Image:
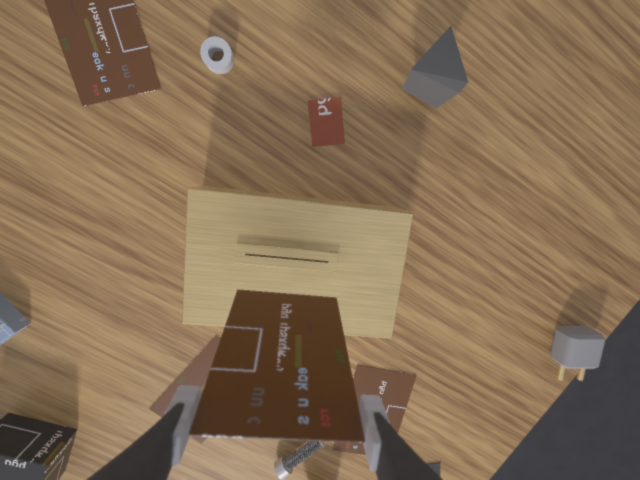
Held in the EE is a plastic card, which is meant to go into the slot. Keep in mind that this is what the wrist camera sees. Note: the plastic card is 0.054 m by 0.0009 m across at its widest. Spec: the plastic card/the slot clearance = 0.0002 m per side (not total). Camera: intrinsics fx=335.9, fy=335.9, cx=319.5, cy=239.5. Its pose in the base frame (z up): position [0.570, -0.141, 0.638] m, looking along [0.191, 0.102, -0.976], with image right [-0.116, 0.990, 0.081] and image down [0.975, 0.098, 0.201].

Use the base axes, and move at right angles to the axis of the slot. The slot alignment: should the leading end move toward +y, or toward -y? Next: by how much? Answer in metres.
0.0017 m -y
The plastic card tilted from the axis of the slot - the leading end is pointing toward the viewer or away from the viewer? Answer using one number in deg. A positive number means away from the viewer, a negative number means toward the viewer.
-10
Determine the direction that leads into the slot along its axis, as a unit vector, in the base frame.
[0.00, 0.00, -1.00]
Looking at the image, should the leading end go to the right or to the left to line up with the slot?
Left
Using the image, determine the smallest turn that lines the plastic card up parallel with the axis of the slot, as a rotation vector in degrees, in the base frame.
[0, -10, 0]
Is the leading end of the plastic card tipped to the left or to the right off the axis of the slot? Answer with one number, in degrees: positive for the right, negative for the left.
1
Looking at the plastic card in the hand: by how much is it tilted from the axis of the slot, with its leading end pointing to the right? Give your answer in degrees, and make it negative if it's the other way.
1
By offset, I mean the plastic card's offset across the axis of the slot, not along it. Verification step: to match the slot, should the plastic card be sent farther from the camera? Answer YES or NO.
NO
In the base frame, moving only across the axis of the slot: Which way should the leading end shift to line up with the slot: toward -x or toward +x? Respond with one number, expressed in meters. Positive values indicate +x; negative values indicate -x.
-0.0093
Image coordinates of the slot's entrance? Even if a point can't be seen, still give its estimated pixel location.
[287, 258]
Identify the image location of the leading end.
[287, 293]
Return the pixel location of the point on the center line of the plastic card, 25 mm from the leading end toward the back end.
[286, 321]
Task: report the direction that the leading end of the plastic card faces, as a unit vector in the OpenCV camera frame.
[-0.06, -0.37, 0.93]
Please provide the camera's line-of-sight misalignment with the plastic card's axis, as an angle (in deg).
31
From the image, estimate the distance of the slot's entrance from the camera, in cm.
22.1 cm
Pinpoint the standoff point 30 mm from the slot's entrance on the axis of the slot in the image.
[286, 271]
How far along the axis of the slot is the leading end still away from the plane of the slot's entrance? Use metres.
Can't tell exactly from nearly end-on: about 0.0350 to 0.0580 m. A look from the side would help.
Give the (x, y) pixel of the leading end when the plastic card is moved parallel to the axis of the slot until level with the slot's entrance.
[288, 272]
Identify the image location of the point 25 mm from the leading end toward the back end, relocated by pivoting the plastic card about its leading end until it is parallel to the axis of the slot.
[287, 312]
